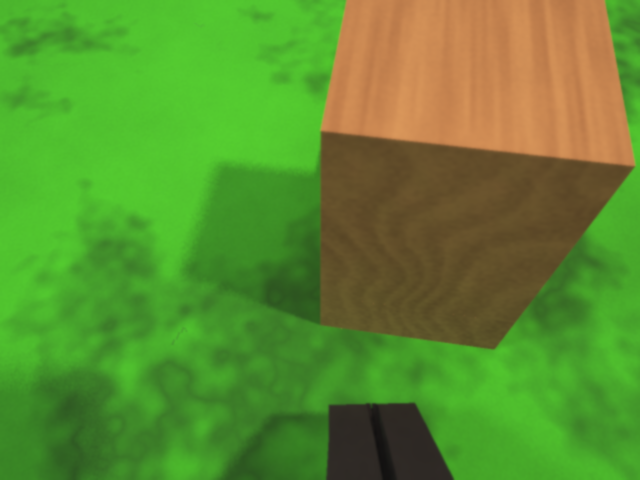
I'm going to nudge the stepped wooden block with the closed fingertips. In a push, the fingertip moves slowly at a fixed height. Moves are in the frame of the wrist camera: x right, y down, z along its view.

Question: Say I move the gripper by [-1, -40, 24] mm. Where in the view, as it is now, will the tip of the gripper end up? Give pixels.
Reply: [358, 207]

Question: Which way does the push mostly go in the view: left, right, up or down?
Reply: up

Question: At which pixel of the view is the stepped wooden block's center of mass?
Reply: [431, 157]

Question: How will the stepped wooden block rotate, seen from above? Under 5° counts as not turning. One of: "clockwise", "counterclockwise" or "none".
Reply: clockwise
